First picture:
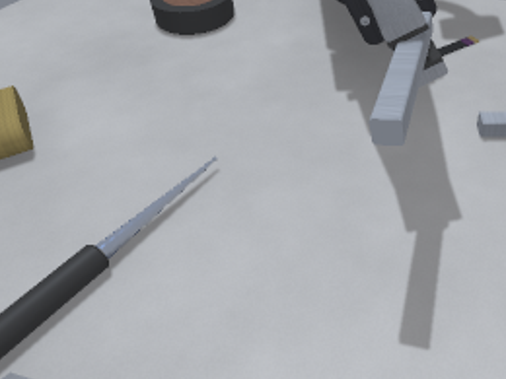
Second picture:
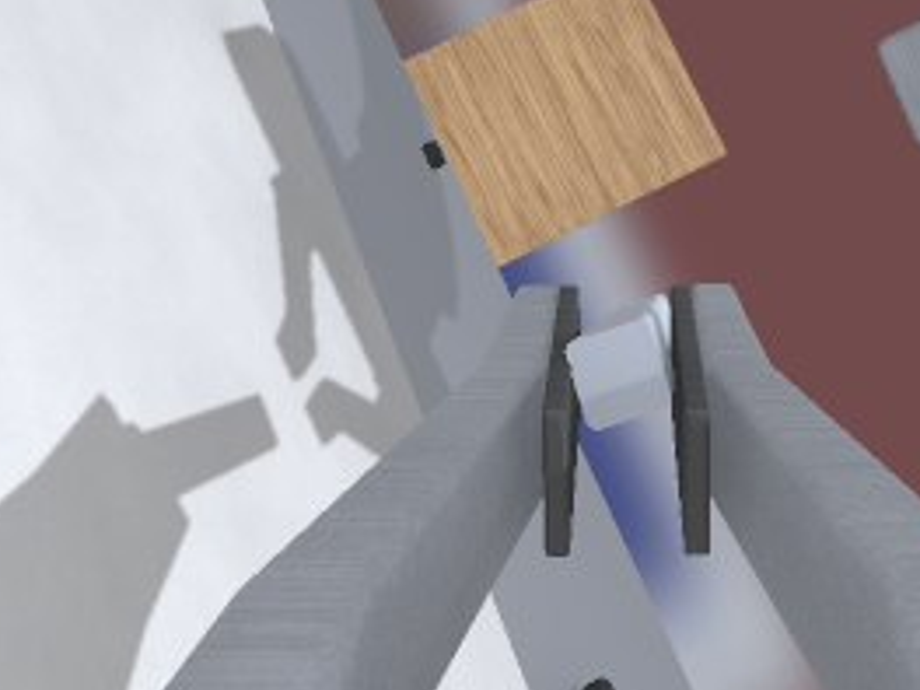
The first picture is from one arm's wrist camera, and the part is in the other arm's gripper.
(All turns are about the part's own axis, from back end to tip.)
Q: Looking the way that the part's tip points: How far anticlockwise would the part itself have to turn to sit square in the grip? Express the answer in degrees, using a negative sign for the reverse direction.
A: -18
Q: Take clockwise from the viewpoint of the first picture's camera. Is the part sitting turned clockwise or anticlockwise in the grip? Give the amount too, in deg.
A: 18° clockwise
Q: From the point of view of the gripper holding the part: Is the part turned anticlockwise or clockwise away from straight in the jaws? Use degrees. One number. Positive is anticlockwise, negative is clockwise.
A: +18
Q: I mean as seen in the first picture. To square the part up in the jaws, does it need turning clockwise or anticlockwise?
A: Anticlockwise
